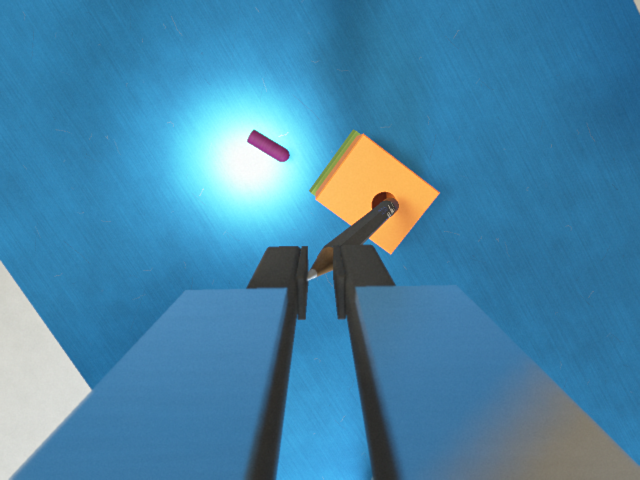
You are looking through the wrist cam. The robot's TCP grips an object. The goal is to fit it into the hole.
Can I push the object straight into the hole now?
Not yet. Swing the object's tail end 21° right and 3° up in the image, pivoting on its leading end. Then push it straight in.
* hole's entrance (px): (384,204)
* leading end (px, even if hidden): (390,205)
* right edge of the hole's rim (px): (397,204)
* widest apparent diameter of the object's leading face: 14 px
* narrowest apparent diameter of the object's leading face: 13 px
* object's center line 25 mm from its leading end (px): (382,213)
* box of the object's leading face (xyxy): [384, 198, 397, 212]
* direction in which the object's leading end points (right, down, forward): [0.36, -0.25, 0.90]
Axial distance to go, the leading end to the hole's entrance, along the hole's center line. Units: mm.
Hard to tell from nearly end-on: about 11 to 40 mm. A side view would help.
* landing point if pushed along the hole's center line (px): (385,201)
